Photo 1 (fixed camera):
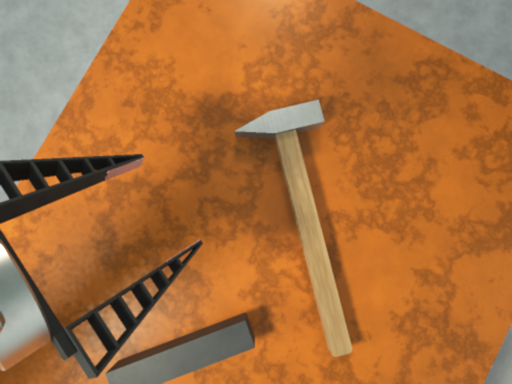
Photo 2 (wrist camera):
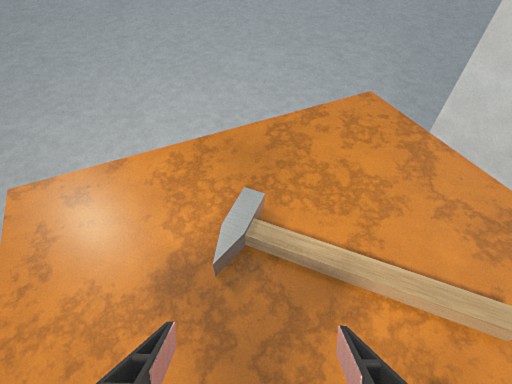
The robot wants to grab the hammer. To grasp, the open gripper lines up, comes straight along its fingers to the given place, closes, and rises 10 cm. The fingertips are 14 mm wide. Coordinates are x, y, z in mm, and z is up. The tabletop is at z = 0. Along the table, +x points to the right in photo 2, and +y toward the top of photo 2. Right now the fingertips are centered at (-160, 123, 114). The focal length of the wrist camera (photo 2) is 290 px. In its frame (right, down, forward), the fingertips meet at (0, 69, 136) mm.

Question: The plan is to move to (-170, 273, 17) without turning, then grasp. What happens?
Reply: It swings in the fingers, since they grip too far from its center of mass.
